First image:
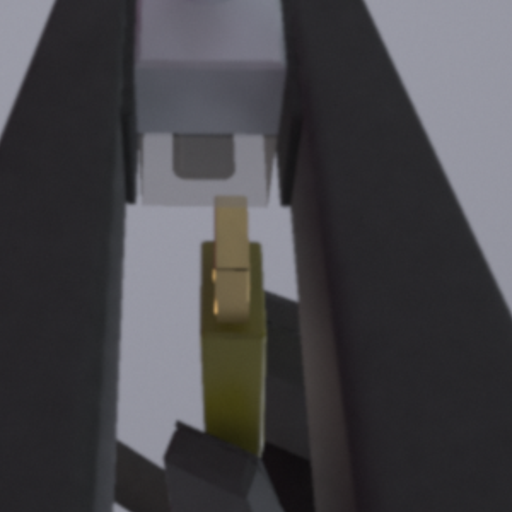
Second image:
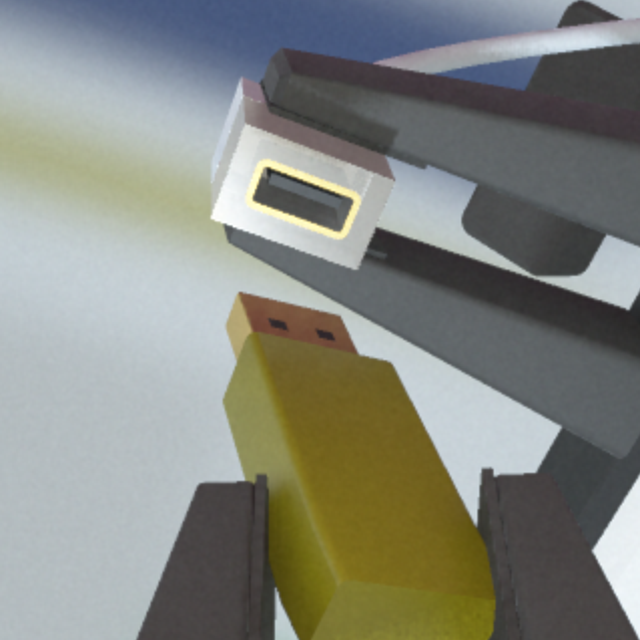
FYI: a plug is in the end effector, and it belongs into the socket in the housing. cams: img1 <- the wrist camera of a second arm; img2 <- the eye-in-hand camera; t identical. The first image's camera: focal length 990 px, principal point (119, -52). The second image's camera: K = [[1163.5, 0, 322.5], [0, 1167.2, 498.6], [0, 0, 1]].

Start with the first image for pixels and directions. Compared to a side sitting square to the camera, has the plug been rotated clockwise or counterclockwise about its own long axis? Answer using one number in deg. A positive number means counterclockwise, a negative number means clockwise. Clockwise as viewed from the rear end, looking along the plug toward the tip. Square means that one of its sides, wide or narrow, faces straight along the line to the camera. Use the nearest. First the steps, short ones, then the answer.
Across its tip, its midline runs from (214, 230) to (248, 230)
Square to the camera, that would run from (214, 230) to (248, 231)
So it's rolled about 0°
Answer: 0
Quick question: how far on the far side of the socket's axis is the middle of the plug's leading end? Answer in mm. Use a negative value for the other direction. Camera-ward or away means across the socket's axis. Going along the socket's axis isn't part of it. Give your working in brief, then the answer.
The first image: tip at (231, 230), socket at (203, 122)
The second image: tip at (283, 320), socket at (303, 199)
Let g be the gap along the axis, d the offset away from the first image's camera, and s the offset to the right in the first image
s ≈ 4.1 mm
In the first image it looks 13.9 mm out along the axis: 0.55 g - 0.84 d + 0.03 s = 13.9
In the second image it looks -4.5 mm across the axis (right is positive): -0.88 d - 0.47 s = -4.5
Solving: g = 29.5 mm, d = 2.9 mm
Answer: 2.9
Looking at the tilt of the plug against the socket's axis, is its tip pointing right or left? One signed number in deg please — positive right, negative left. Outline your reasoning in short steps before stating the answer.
Tip at (231, 230)
30 mm back along its center line: (232, 357)
If it were straight, that would be at (223, 323)
The difference has a component of 10.4 px right
At about 6.65 px/mm, that's 10.4 / 6.65 = 1.6 mm
Its rear end leans asin(1.6 / 30) = 3° that way, so its tip points left
Answer: -3
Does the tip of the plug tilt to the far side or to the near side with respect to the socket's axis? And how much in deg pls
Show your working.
Tip at (231, 230)
30 mm back along its center line: (232, 357)
If it were straight, that would be at (223, 323)
The difference has a component of 34.0 px to the near side
At about 6.55 px/mm, that's 34.0 / 6.55 = 5.2 mm
Its rear end leans asin(5.2 / 30) = 10° that way, so its tip points to the far side
Answer: 10° to the far side
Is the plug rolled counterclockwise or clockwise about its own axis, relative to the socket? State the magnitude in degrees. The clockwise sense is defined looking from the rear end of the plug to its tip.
1° counterclockwise
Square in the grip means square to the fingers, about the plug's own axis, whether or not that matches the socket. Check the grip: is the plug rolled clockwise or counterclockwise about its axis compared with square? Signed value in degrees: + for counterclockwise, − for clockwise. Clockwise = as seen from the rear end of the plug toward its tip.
-23
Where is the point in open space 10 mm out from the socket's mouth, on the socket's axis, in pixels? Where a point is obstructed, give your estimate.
(201, 170)
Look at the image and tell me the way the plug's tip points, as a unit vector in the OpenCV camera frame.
[-0.07, -0.80, -0.59]
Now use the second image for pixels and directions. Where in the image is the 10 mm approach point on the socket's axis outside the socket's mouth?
(308, 227)
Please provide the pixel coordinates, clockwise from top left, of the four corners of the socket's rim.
(264, 165), (355, 199), (340, 233), (250, 200)
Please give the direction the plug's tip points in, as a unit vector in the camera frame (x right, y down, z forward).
[-0.23, -0.61, 0.76]
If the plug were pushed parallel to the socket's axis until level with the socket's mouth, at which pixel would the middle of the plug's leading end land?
(271, 223)
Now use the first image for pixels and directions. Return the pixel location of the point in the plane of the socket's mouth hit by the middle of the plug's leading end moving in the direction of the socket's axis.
(241, 102)
